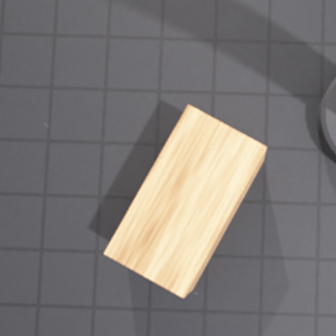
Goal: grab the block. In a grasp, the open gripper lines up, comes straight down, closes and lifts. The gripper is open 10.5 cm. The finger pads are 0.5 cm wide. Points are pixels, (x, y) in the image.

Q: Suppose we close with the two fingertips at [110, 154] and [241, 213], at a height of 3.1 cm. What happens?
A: It's held firmly, and lifts cleanly.
